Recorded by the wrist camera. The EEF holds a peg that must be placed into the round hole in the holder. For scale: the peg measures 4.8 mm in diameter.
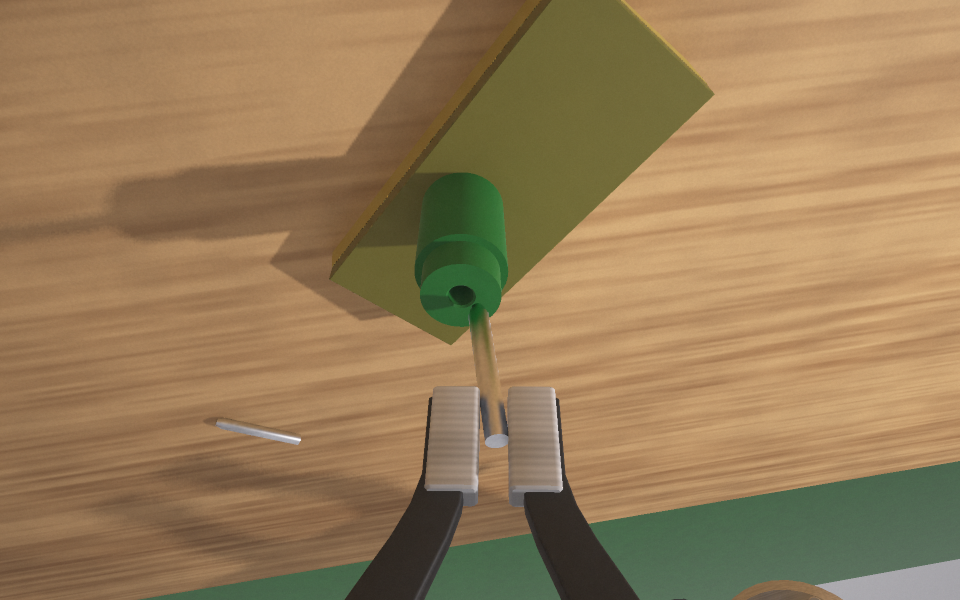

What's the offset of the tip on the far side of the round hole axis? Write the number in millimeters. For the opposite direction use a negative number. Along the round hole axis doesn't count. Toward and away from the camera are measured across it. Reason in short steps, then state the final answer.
Tip at [477, 307], round hole at [460, 296]
Gap along the axis ≈ 2.5 mm
Pushed straight in, it lands at [477, 300]
Its miss has a component of 3.6 px further from the camera
Scale that way ≈ 3.22 px/mm
Offset = 3.6 / 3.22 = 1.1 mm
So: 1.1
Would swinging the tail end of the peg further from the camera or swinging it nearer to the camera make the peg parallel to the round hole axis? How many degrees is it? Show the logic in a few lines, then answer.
Tip at [477, 307]
30 mm back along its center line: [493, 412]
If it were straight, that would be at [478, 407]
The difference has a component of 6.6 px further from the camera
At about 3.27 px/mm, that's 6.6 / 3.27 = 2.0 mm
Its tail end leans asin(2.0 / 30) = 4° that way, so its tip points nearer to the camera
So: Nearer, 4°
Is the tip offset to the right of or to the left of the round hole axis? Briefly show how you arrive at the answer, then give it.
Tip at [477, 307], round hole at [460, 296]
Gap along the axis ≈ 2.5 mm
Pushed straight in, it lands at [477, 300]
Its miss has a component of 16.4 px to the right
Scale that way ≈ 4.21 px/mm
Offset = 16.4 / 4.21 = 3.9 mm
So: Right
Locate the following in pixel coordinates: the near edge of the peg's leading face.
[477, 303]
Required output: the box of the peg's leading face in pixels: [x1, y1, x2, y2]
[471, 303, 483, 311]
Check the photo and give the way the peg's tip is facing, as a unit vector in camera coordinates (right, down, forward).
[-0.11, -0.69, 0.71]
